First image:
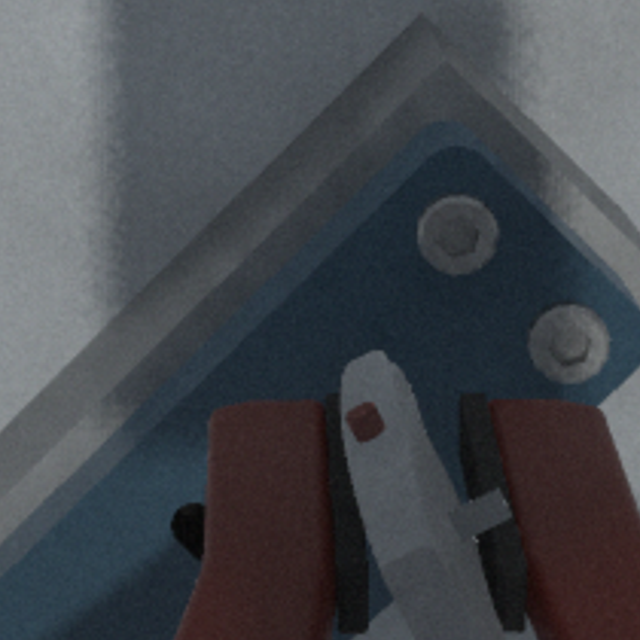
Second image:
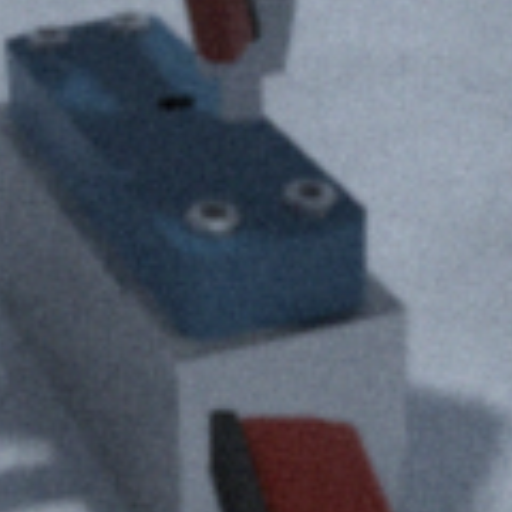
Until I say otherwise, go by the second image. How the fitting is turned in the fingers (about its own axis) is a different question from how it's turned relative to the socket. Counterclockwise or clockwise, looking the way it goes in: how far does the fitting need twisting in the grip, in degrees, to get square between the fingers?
clockwise, 26.9 degrees

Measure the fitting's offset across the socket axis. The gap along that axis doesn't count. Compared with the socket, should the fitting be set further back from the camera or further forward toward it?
Further back

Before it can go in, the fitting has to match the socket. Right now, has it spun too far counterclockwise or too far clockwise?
clockwise

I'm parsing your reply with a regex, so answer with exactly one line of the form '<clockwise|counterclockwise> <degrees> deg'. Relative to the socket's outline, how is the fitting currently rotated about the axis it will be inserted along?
clockwise 18.3 deg

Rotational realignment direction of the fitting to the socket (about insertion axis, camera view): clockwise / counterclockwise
counterclockwise

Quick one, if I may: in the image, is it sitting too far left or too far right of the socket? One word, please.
right

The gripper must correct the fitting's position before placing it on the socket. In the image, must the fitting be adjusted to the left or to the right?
To the left
